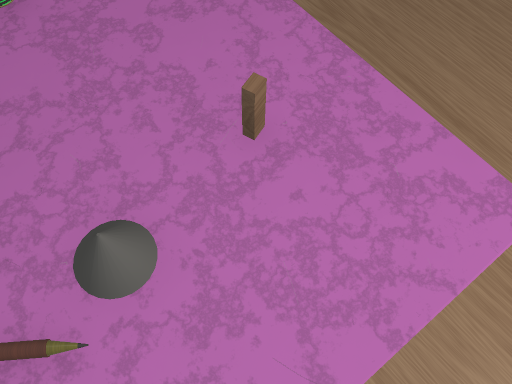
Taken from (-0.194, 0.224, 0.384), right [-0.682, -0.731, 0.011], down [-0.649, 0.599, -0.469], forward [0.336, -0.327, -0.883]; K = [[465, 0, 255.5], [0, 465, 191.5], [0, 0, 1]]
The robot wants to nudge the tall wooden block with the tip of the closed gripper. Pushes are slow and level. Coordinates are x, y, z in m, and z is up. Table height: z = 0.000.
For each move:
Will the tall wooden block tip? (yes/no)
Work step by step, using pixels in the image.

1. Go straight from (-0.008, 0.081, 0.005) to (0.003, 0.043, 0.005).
Center of mass: (253, 108)
Path: (228, 161) to (249, 132)
The push is 0.005 m up, and the edge of the base is 0.010 m past the center of mass.
Tipping takes table friction over about 2.0, and most tables have less.
Answer: no
